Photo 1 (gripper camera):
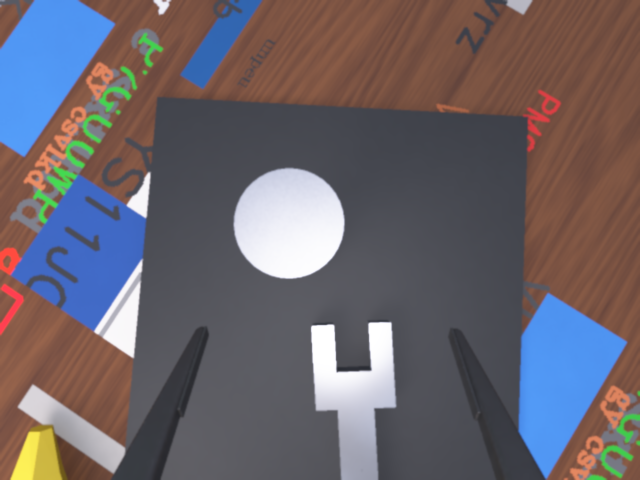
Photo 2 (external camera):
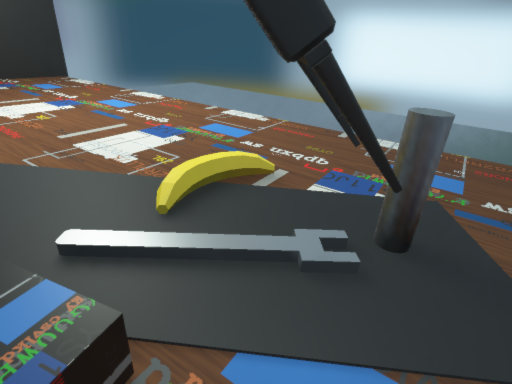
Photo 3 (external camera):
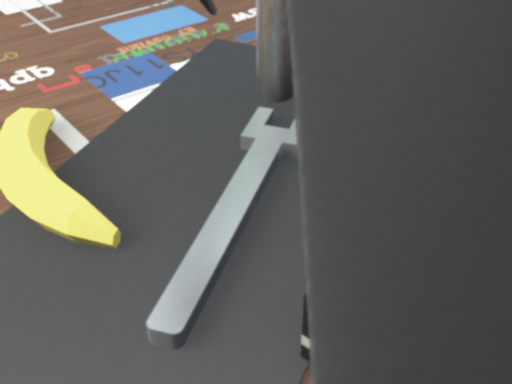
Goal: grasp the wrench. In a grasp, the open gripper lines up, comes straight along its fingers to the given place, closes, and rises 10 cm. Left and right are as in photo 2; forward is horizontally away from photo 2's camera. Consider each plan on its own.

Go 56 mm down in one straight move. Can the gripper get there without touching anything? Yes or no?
Yes

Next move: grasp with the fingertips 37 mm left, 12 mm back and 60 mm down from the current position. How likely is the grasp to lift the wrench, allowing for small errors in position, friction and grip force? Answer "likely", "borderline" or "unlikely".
unlikely

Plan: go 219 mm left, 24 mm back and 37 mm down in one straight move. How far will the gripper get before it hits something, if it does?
All the way
